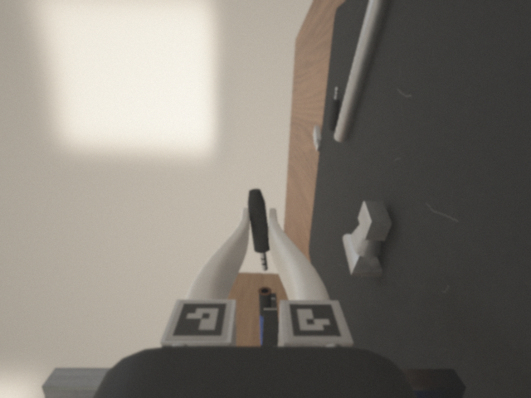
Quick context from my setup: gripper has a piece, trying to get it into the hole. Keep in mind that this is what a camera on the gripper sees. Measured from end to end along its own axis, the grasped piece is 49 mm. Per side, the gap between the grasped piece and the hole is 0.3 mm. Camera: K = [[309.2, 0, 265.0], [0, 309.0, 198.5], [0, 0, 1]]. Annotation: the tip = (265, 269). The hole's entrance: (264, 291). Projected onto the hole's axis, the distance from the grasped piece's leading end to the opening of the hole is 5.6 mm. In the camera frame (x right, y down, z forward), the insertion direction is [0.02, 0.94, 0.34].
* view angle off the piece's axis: 57°
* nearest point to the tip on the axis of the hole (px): (264, 282)
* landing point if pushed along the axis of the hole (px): (265, 278)
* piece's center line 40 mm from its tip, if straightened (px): (263, 206)
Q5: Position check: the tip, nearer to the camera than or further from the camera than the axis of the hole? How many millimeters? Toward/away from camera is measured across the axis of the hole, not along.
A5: further, 12 mm
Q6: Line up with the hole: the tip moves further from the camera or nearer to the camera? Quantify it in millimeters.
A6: nearer, 12 mm
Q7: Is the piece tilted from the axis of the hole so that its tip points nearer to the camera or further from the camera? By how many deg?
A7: 0°
